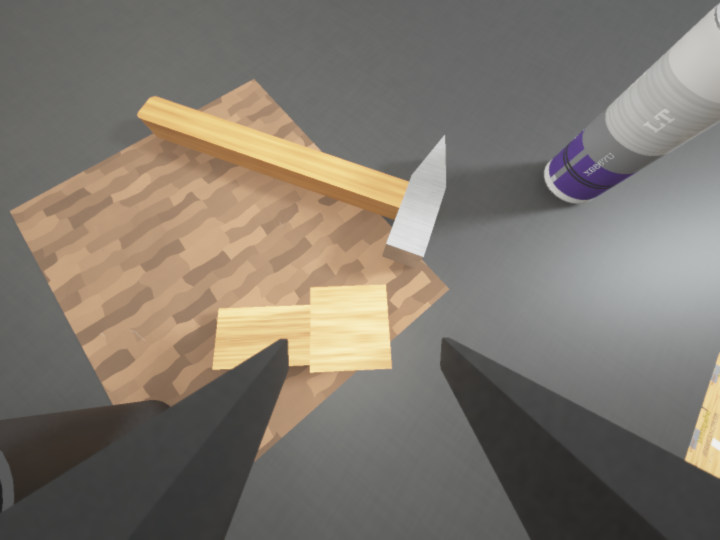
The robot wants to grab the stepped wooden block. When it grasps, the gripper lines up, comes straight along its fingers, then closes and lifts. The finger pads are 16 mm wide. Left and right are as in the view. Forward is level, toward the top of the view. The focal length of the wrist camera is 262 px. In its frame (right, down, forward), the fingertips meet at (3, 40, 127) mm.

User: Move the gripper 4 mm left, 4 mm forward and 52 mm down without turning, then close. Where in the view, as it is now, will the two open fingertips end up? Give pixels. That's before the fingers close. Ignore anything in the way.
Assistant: (301, 345) and (410, 344)

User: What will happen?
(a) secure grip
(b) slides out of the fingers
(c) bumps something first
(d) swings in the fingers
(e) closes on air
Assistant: a

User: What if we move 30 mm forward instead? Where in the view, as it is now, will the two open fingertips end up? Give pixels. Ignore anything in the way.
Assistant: (293, 292) and (435, 292)

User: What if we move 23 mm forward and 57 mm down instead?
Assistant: (309, 317) and (412, 317)

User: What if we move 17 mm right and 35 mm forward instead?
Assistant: (327, 283) and (467, 283)

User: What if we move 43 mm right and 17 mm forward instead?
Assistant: (376, 317) and (520, 317)

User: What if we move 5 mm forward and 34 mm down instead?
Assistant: (302, 343) and (422, 342)

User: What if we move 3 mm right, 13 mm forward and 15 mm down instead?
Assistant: (303, 328) and (436, 327)

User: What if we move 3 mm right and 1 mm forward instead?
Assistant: (295, 350) and (446, 349)
